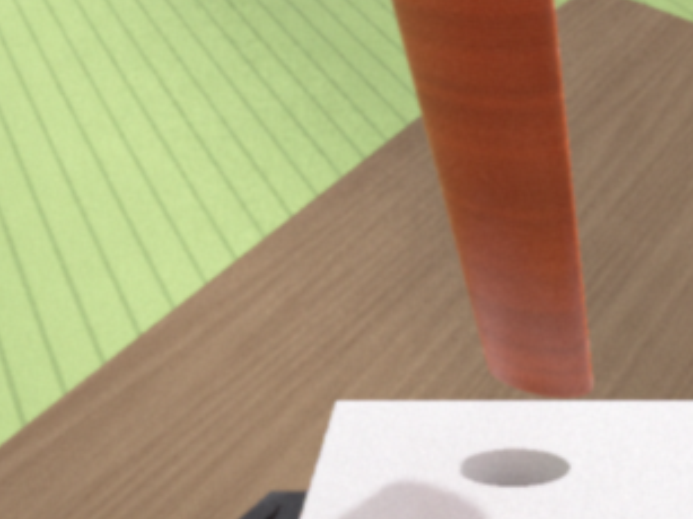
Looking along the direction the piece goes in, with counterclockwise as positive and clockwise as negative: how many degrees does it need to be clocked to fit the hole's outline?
19.3°

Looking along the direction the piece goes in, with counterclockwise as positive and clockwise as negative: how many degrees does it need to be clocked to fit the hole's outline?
19.3°

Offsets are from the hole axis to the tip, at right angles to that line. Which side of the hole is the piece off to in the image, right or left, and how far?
Right, 2.0 mm

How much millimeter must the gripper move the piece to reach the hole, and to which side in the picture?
2.0 mm to the left

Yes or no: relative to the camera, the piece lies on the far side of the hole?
Yes

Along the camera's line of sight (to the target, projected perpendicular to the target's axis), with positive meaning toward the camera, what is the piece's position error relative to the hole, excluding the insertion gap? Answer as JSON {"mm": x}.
{"mm": -2.9}

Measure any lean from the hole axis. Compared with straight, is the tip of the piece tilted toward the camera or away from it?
The tip is tilted 9.8° away from the camera.

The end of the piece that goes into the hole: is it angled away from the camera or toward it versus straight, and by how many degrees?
Away from the camera, 9.8°

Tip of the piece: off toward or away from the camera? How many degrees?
Away, 9.8°

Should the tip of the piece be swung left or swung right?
It should be swung left.
